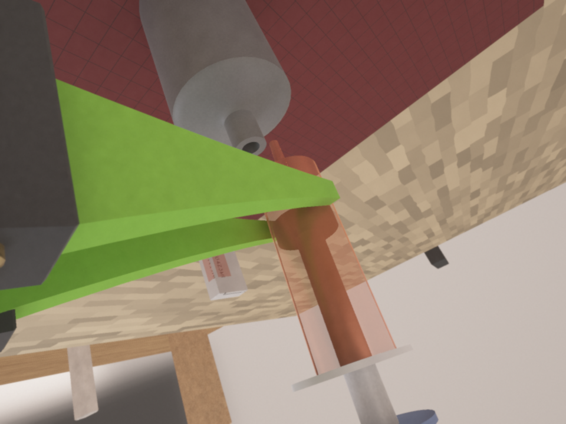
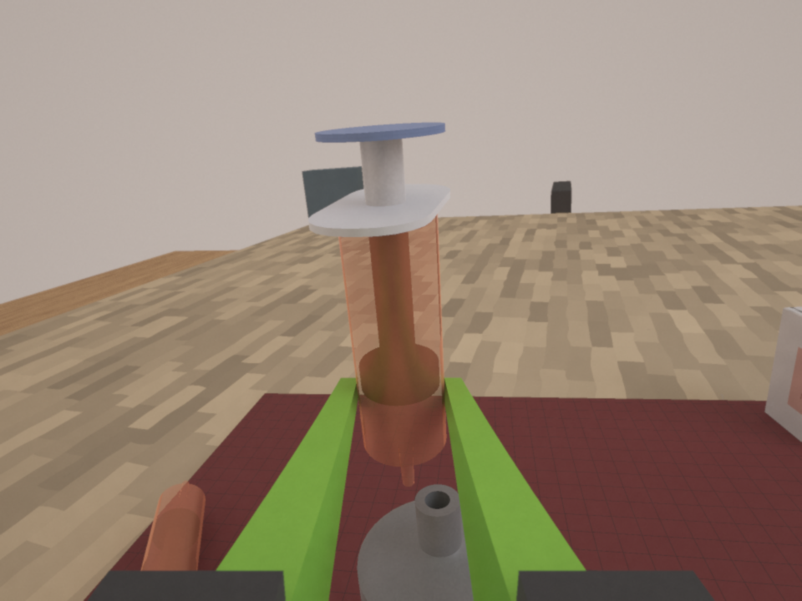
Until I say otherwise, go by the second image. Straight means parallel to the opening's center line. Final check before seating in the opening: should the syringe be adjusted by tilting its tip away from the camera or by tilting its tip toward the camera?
It should be adjusted by tilting its tip 5° toward the camera.

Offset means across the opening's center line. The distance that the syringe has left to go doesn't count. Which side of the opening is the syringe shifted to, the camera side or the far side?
The far side, 3.9 mm.

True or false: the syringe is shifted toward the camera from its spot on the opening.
False

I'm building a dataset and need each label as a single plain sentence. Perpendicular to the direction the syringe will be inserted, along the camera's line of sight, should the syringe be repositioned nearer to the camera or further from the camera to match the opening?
It should be repositioned nearer to the camera.

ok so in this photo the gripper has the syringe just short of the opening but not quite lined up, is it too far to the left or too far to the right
too far to the left

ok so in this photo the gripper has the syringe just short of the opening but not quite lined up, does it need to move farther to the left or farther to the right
farther to the right

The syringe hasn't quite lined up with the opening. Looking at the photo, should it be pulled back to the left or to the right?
It should be pulled back to the right.
